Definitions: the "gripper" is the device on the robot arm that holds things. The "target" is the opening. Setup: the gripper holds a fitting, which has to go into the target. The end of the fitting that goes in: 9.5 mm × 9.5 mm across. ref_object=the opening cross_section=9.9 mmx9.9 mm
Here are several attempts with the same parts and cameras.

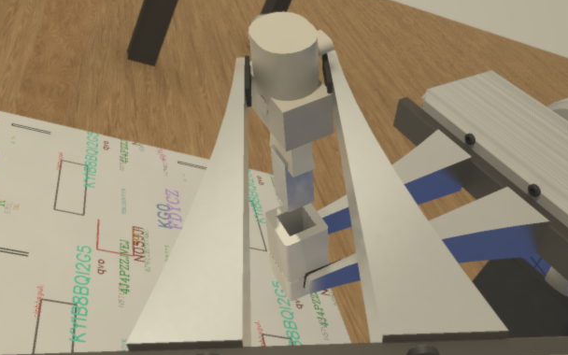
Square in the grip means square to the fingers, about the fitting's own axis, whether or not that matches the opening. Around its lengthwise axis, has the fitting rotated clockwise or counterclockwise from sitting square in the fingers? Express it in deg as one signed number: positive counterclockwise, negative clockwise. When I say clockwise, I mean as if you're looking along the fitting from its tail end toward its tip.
25
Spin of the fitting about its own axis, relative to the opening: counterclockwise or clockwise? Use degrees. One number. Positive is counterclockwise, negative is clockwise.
0
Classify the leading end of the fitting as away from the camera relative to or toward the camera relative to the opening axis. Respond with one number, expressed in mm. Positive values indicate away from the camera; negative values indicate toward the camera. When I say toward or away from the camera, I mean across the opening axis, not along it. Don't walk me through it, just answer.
0
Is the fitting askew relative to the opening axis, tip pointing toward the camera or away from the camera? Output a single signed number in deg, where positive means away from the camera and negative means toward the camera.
0
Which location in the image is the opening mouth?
(295, 220)

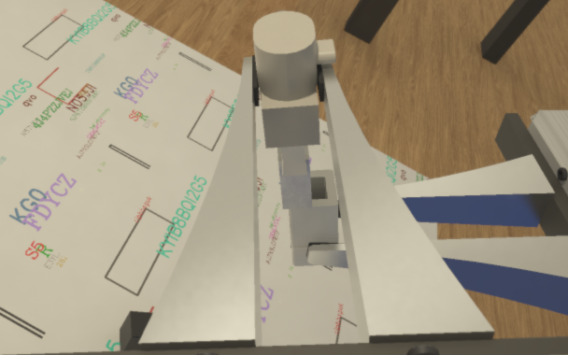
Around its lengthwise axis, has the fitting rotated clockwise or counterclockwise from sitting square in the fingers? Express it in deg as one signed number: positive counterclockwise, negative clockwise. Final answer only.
0
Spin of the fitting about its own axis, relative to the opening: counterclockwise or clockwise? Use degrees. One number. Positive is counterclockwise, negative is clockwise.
0
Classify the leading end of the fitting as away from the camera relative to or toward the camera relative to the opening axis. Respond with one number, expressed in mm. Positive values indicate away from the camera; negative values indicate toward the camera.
-6
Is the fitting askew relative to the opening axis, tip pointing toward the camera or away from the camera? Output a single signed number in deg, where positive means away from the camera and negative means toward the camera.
0
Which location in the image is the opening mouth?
(311, 188)

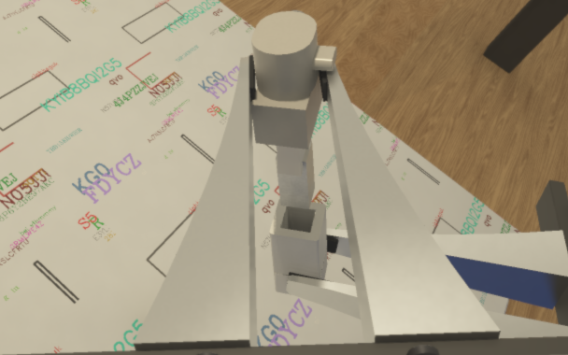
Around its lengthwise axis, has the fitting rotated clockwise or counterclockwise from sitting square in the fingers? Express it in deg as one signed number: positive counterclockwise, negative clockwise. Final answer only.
-16
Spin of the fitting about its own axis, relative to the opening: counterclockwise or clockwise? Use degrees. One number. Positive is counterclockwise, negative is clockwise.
-1
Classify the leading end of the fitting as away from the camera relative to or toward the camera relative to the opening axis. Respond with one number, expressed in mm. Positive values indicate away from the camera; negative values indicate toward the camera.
2
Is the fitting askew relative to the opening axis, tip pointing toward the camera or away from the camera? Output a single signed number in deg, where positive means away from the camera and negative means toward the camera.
2
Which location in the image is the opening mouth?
(298, 218)

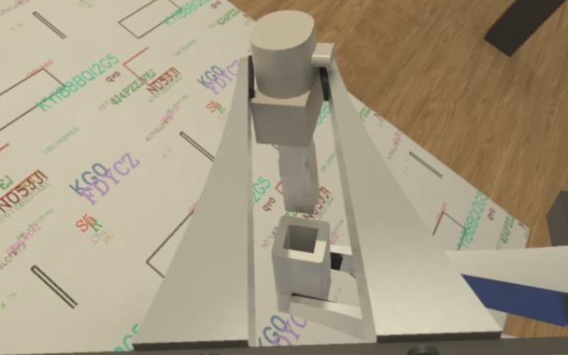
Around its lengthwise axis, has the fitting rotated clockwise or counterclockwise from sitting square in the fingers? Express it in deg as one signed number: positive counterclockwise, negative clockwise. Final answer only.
-16
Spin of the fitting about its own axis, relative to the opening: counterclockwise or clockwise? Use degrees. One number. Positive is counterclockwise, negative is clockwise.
-1
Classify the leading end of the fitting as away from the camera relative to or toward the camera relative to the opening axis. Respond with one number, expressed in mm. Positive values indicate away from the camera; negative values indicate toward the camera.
9
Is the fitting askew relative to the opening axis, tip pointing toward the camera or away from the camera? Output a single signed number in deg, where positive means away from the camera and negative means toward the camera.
-3
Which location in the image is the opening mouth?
(300, 238)

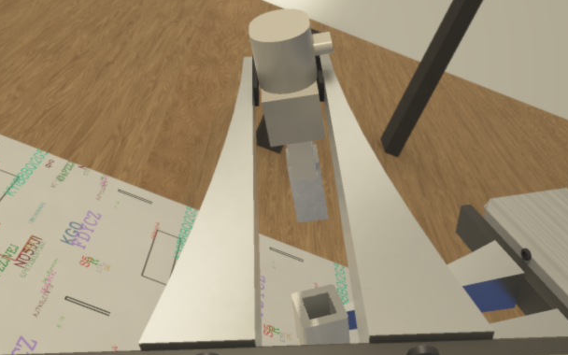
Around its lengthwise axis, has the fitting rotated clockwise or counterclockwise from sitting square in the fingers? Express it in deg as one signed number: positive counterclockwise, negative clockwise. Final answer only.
0
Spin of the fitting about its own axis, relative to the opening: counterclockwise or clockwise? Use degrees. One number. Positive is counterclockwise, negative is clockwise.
-13
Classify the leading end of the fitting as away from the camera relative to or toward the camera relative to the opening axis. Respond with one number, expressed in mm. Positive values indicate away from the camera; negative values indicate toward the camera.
-4
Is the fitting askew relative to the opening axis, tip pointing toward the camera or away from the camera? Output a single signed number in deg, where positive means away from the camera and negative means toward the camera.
1
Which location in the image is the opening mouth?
(319, 305)

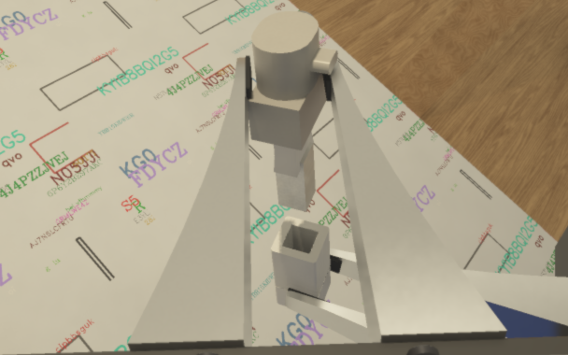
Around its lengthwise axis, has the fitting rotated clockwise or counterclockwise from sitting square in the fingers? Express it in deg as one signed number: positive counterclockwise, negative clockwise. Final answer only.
-23
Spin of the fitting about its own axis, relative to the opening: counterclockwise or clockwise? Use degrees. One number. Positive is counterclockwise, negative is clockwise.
0
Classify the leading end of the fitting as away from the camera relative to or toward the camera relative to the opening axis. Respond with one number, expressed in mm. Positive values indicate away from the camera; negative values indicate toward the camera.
0
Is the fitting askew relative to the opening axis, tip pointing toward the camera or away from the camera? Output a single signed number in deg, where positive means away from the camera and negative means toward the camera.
0
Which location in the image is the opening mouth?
(300, 238)

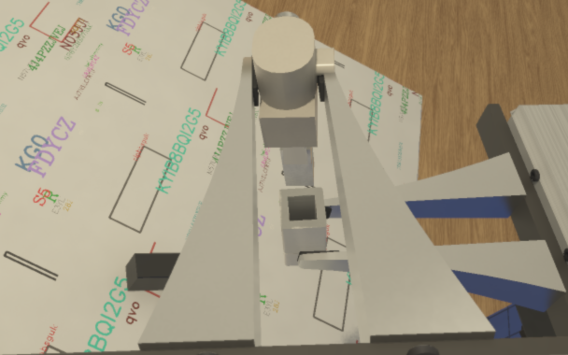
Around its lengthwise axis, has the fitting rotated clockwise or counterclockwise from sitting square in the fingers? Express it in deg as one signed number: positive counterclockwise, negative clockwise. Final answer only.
-5
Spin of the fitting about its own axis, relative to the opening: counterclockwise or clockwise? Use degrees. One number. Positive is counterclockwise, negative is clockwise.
-5
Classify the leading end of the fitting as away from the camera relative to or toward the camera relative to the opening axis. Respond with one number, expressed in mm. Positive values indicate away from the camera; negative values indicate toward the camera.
1
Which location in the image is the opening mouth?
(302, 207)

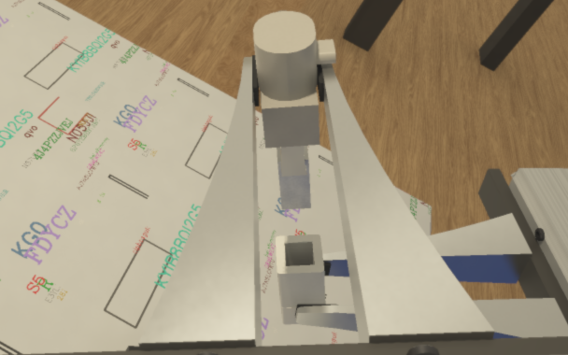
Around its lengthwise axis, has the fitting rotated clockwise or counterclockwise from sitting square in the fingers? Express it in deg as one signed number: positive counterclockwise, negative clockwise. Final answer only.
0
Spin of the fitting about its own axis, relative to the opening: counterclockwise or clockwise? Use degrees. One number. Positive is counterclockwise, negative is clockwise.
0
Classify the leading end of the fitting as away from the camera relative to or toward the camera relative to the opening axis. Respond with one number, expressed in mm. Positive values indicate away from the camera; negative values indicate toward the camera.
0
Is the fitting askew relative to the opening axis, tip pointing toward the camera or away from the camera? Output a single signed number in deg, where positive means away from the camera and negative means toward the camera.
0
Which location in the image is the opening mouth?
(299, 253)
